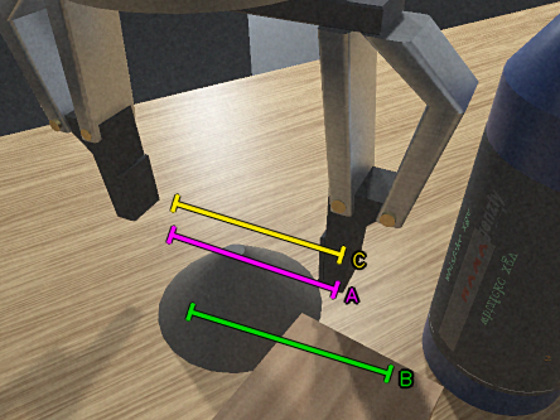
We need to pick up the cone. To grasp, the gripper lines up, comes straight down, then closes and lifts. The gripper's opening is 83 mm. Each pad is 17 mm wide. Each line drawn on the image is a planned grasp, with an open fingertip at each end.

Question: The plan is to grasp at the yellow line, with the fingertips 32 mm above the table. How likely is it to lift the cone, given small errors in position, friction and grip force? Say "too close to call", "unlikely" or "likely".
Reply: unlikely
